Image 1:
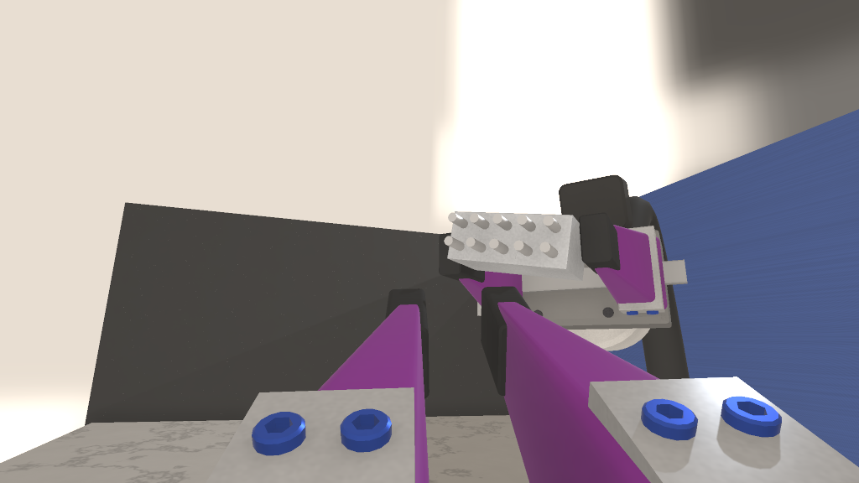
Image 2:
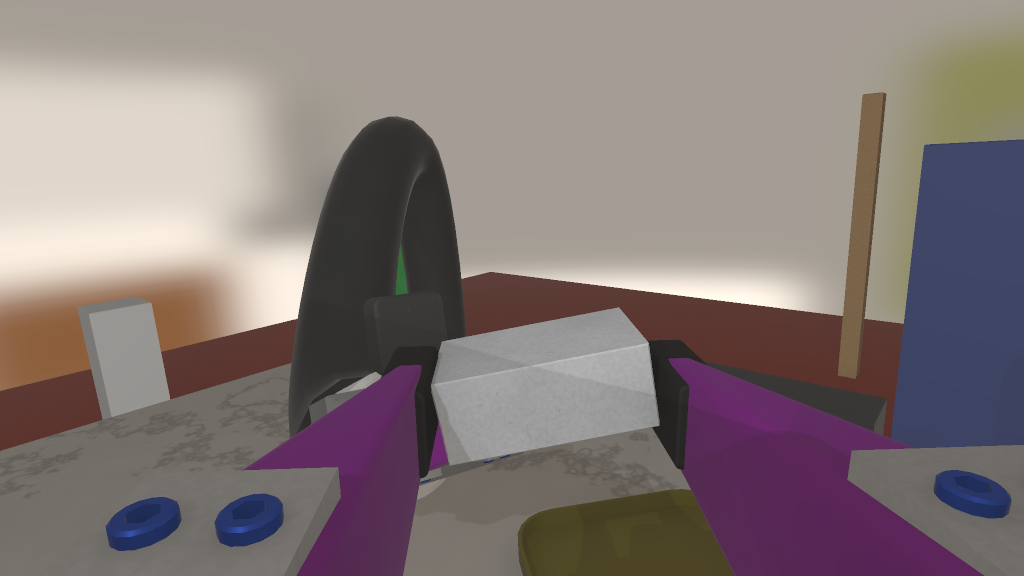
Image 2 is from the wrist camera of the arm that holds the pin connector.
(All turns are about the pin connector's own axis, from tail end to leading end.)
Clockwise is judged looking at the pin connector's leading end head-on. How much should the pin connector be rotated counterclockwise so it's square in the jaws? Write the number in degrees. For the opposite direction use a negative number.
10
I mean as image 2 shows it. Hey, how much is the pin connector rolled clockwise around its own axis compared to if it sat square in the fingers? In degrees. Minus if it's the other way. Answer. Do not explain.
-10
